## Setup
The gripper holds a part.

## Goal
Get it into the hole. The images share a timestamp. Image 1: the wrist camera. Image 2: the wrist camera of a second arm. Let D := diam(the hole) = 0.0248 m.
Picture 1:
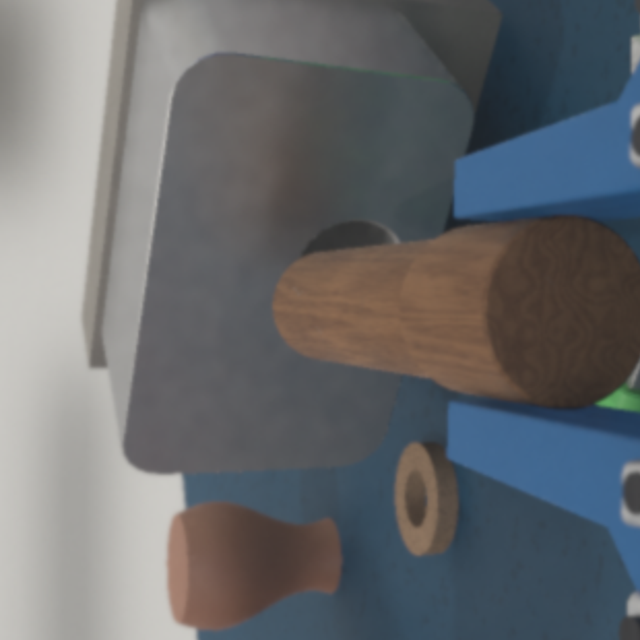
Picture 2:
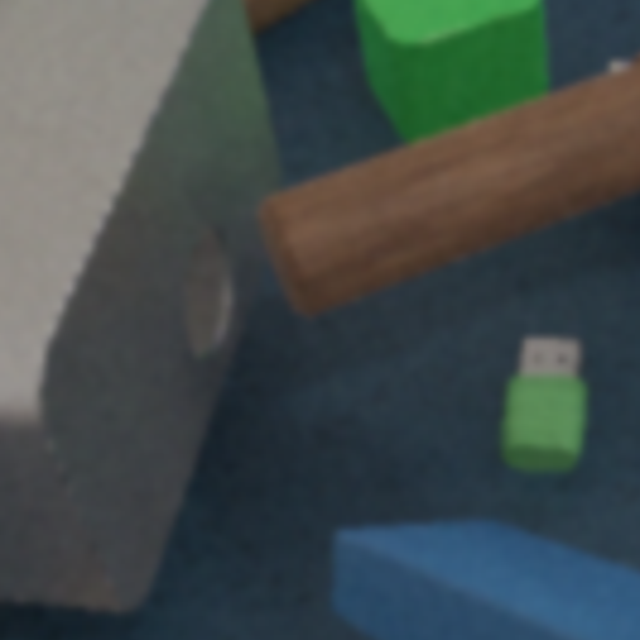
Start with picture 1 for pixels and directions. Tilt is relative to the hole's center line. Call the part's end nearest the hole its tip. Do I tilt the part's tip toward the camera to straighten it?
Yes.
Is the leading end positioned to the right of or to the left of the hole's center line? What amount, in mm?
left, 9.6 mm
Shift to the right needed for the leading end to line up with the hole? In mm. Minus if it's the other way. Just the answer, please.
9.6
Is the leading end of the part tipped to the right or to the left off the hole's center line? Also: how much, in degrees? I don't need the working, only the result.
left, 16.5°
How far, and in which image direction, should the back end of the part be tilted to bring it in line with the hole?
16.5° to the left
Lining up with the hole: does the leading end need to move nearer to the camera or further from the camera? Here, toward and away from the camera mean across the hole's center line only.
further
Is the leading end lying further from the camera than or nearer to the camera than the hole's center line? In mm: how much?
nearer, 5.0 mm
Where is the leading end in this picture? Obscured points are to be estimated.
(323, 305)
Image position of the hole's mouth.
(350, 266)
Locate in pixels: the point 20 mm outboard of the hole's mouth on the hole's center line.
(373, 313)
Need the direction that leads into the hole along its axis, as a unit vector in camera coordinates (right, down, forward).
[-0.38, -0.55, 0.74]
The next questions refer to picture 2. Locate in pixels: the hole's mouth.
(209, 292)
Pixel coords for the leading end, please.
(277, 261)
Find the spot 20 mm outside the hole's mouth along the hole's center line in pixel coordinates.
(306, 297)
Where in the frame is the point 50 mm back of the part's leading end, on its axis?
(512, 173)
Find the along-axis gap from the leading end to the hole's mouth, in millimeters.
16.2 mm
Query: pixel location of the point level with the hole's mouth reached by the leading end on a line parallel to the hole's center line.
(196, 257)
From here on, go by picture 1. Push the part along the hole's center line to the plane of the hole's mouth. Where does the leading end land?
(307, 268)
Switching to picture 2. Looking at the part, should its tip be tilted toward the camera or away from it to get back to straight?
away
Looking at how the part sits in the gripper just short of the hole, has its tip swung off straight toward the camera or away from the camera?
Its tip has swung 24.0° toward the camera.
